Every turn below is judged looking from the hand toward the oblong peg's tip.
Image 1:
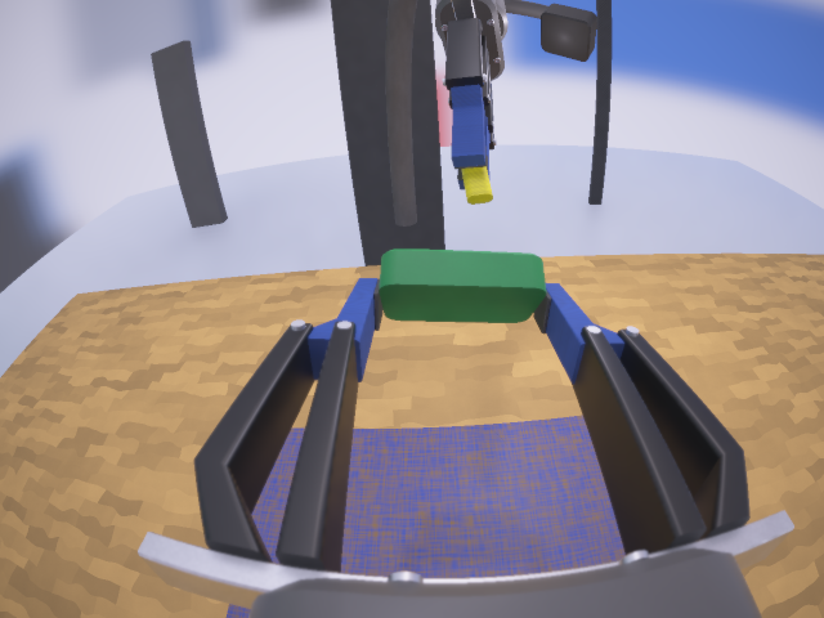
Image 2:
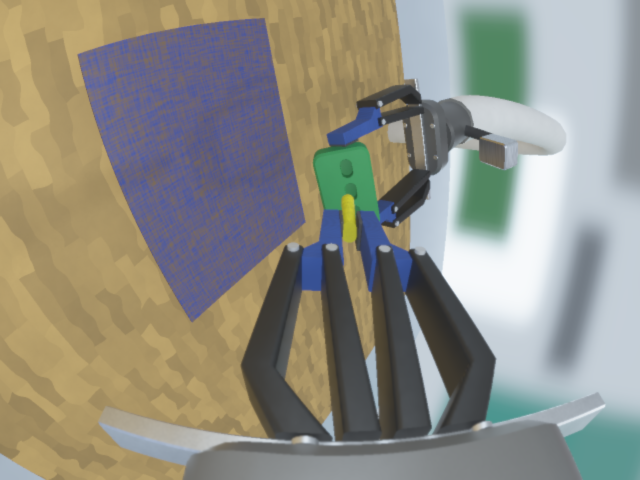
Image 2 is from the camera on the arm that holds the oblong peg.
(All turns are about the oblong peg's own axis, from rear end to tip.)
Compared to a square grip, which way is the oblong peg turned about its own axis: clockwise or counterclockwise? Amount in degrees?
counterclockwise, 5°
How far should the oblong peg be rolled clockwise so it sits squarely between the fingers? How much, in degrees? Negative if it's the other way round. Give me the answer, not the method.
5
